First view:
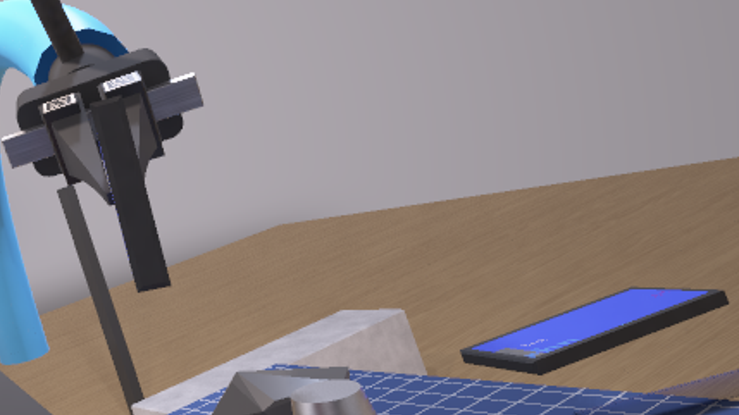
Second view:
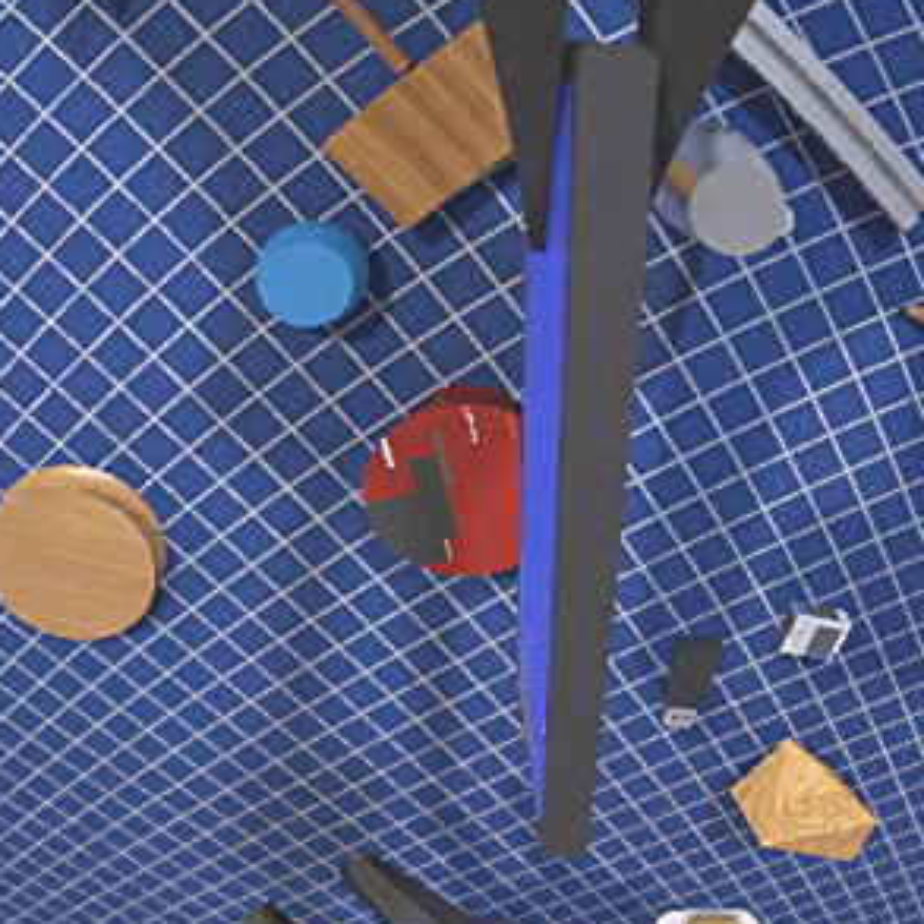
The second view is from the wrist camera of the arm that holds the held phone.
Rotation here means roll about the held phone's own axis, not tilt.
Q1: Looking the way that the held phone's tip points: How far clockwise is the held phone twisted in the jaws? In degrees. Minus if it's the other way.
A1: -4
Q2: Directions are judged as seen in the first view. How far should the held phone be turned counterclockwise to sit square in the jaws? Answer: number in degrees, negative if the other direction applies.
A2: +4
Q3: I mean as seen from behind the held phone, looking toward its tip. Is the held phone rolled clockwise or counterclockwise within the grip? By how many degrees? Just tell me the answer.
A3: Counterclockwise, 4°
